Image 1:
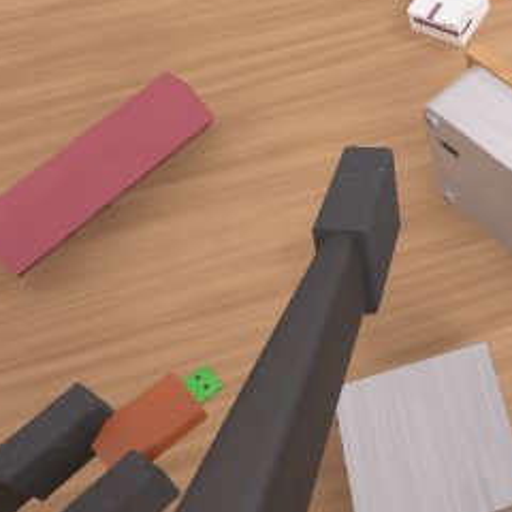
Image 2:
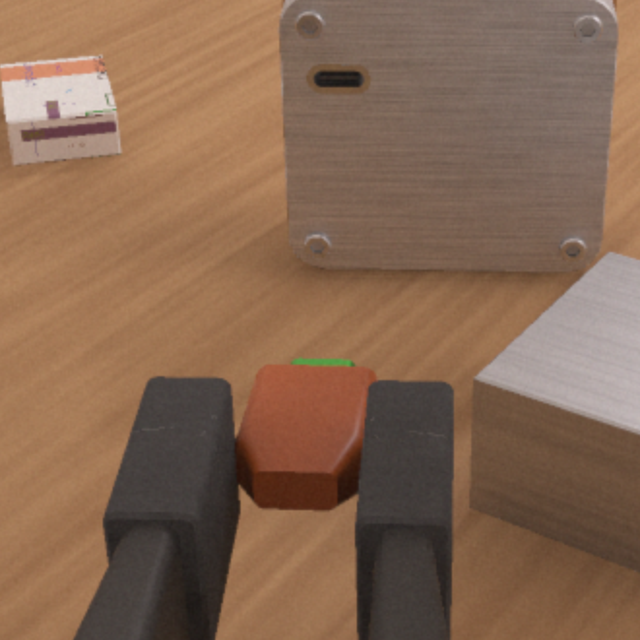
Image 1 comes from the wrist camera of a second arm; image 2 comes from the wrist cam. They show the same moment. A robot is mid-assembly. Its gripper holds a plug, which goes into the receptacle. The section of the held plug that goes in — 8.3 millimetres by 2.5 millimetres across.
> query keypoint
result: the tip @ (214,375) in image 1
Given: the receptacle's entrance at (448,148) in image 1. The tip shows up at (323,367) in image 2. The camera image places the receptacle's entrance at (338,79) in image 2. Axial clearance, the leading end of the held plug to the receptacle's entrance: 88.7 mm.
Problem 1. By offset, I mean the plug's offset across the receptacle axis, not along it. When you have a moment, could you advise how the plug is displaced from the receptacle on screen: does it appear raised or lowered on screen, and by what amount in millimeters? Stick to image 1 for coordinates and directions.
Lowered, 4.7 mm
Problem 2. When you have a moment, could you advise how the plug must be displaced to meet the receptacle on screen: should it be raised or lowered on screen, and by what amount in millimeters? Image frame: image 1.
Raised, 4.7 mm
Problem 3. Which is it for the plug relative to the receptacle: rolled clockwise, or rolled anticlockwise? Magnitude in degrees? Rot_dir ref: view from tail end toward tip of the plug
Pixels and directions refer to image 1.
0 deg
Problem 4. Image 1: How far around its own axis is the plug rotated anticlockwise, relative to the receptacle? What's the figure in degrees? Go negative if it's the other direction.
0
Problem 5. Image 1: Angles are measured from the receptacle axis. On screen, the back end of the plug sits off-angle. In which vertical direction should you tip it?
Down
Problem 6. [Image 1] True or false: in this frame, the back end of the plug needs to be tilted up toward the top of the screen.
False
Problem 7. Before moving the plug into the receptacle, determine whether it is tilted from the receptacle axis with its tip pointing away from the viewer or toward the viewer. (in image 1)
Away
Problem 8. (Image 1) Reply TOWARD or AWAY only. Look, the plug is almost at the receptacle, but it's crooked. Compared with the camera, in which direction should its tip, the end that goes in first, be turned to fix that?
TOWARD
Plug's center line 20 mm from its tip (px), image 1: (143,429)
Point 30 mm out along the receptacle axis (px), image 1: (373,213)
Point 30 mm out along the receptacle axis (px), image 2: (325,151)
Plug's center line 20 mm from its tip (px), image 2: (306,443)
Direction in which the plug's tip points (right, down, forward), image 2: [0.04, -0.41, 0.91]
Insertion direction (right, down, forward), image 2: [0.02, -0.53, 0.85]
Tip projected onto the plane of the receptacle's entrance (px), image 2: (362,91)
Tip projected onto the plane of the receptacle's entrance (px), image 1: (458,159)
